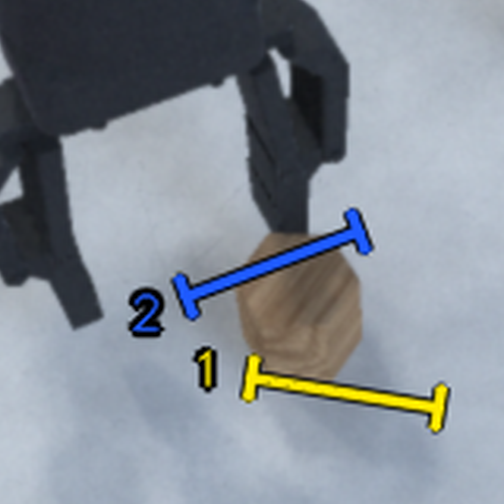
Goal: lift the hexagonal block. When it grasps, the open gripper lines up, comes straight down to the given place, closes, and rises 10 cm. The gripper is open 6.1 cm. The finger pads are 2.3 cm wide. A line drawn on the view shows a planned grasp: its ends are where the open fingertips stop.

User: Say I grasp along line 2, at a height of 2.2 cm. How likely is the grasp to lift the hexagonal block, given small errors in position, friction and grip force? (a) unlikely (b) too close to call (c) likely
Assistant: c
